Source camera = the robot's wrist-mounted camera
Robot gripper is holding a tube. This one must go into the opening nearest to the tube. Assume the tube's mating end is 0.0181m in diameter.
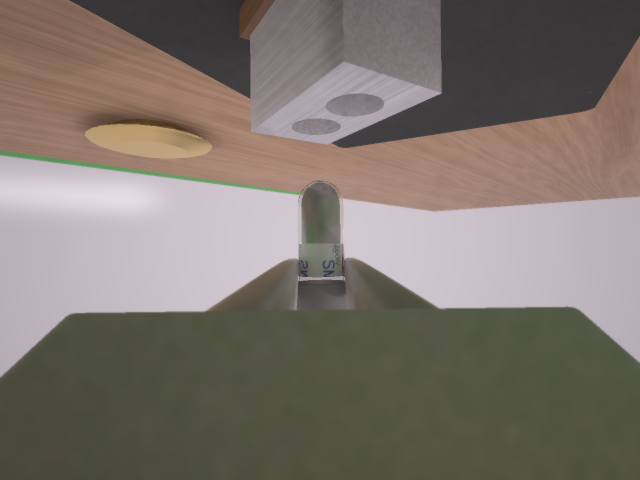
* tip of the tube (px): [320, 181]
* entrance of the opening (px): [316, 127]
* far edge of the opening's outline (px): [316, 134]
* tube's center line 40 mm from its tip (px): [321, 281]
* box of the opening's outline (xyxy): [291, 118, 340, 134]
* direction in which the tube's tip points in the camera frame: [-0.02, -1.00, 0.03]
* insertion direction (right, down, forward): [-0.01, -1.00, 0.01]
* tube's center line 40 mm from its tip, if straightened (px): [321, 281]
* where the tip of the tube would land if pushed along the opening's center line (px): [319, 123]
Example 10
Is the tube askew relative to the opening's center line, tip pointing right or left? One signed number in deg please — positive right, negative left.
0
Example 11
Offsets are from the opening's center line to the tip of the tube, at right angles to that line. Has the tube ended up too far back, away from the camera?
No
